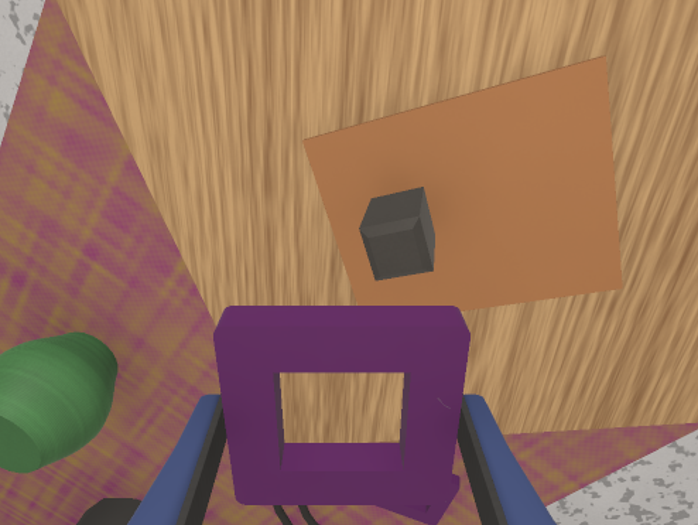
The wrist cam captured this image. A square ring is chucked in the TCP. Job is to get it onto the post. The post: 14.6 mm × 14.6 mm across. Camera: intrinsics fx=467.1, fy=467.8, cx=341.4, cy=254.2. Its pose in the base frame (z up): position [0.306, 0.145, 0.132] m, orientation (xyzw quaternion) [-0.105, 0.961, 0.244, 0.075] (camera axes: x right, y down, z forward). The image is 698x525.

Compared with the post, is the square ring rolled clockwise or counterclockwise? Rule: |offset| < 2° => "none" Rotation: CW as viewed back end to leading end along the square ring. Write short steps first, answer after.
Across its leading end, its midline runs from (233, 398) to (450, 398)
Matched to the post, that would run from (241, 422) to (448, 372)
So it's rolled about 17° clockwise
Answer: clockwise
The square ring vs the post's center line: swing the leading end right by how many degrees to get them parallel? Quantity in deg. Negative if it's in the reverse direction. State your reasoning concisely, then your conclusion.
Leading end at (341, 398)
10 mm back along its center line: (341, 459)
If it were straight, that would be at (324, 461)
The difference has a component of 16.3 px right
At about 8.79 px/mm, that's 16.3 / 8.79 = 1.9 mm
Its back end leans asin(1.9 / 10) = 11° that way, so its leading end points left
Answer: 11
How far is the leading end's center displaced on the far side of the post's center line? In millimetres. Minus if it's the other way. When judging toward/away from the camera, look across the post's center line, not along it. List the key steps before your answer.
Leading end at (341, 398), post at (395, 253)
Gap along the axis ≈ 52.4 mm
Pushed straight on, it lands at (386, 234)
Its miss has a component of 16.6 px to the near side
Scale that way ≈ 3.85 px/mm
Offset = 16.6 / 3.85 = 4.3 mm
Answer: -4.3
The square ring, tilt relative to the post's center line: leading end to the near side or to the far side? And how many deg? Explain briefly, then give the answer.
If it were straight, the square ring would be seen about 46° from end-on
It's seen about 42° from end-on
Its back end leans 46 - 42 = 4° to the near side, so its leading end points to the far side
Answer: 4° to the far side
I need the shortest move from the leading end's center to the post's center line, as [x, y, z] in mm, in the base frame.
[-3.2, 4.3, 0.0]
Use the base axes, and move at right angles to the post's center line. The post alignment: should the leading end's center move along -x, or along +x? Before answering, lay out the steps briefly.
Move right ≈ 3.1 mm, along [-1.00, -0.01, 0.00]
Move to the far side ≈ 4.3 mm, along [-0.01, 1.00, 0.00]
x: 3.1 × -1.0 + 4.3 × -0.01 = -3.1 mm
Answer: -x
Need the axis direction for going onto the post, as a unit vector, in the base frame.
[0.00, 0.00, -1.00]
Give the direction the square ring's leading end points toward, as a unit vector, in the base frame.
[0.18, 0.08, -0.98]
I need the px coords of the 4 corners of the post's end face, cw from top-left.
(368, 237), (412, 229), (423, 269), (379, 276)
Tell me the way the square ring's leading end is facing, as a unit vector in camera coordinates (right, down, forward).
[0.00, -0.42, 0.91]
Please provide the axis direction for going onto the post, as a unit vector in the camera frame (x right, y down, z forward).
[0.20, -0.45, 0.87]
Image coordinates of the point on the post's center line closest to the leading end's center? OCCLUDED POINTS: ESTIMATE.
(359, 426)
